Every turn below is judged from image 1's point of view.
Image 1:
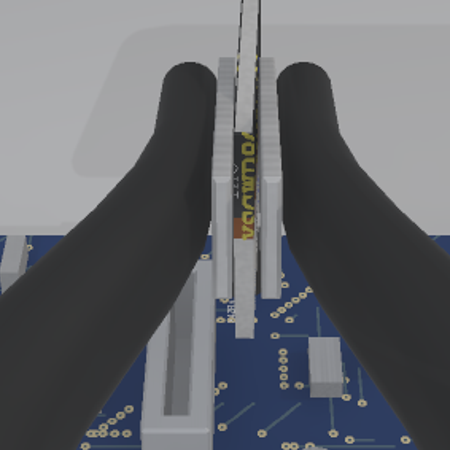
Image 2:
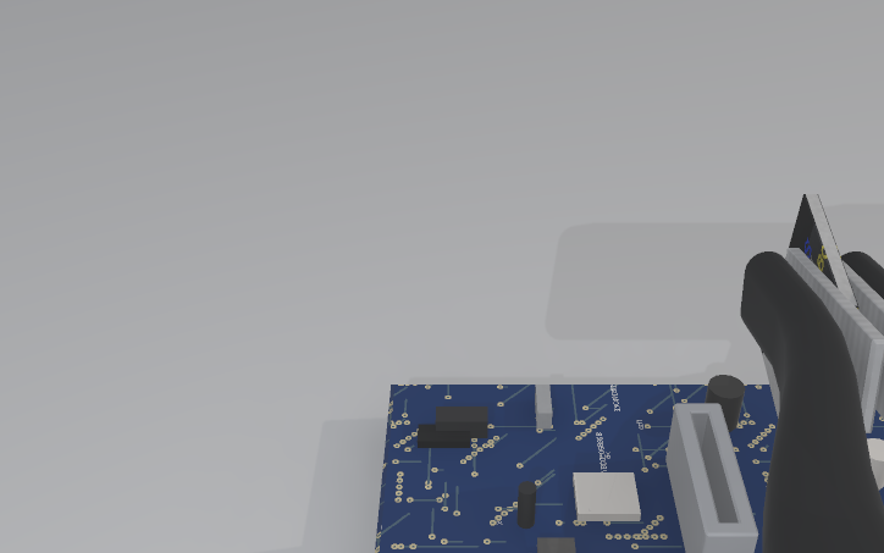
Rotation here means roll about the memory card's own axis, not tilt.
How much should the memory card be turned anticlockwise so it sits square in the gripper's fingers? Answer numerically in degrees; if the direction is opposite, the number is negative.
+2
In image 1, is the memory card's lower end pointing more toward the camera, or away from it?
Away
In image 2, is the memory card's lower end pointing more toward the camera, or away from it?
Away
